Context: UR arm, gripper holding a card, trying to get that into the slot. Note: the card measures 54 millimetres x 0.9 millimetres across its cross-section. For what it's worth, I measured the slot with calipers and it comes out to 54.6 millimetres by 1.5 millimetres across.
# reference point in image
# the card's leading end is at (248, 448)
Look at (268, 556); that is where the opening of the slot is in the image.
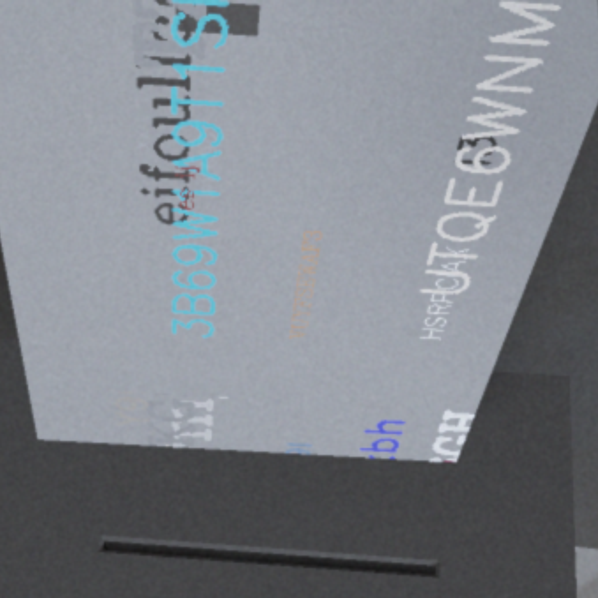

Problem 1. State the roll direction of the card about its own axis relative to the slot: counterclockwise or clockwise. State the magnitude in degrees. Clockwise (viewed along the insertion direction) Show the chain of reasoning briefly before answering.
Across its tip, its midline runs from (49, 437) to (444, 459)
Matched to the slot, that would run from (50, 429) to (445, 468)
So it's rolled about 3° counterclockwise
So: Counterclockwise, 3°
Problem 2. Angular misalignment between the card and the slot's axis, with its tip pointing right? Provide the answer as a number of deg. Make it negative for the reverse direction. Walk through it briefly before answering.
Tip at (248, 448)
50 mm back along its center line: (277, 156)
If it were straight, that would be at (235, 230)
The difference has a component of 45.7 px right
At about 11.08 px/mm, that's 45.7 / 11.08 = 4.1 mm
Its rear end leans asin(4.1 / 50) = 5° that way, so its tip points left
So: -5
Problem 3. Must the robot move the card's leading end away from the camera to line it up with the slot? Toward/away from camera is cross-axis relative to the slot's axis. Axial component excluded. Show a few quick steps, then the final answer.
Tip at (248, 448), slot at (268, 556)
Gap along the axis ≈ 42.3 mm
Pushed straight in, it lands at (253, 548)
Its miss has a component of 8.8 px away from the camera
Scale that way ≈ 5.87 px/mm
Offset = 8.8 / 5.87 = 1.5 mm
So: No
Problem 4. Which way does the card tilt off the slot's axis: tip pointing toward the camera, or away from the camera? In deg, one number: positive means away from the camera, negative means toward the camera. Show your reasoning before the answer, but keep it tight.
If it were straight, the card would be seen about 23° from end-on
It's seen about 33° from end-on
Its rear end leans 33 - 23 = 10° away from the camera, so its tip points toward the camera
So: -10
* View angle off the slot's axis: 17°
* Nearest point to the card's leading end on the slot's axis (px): (266, 458)
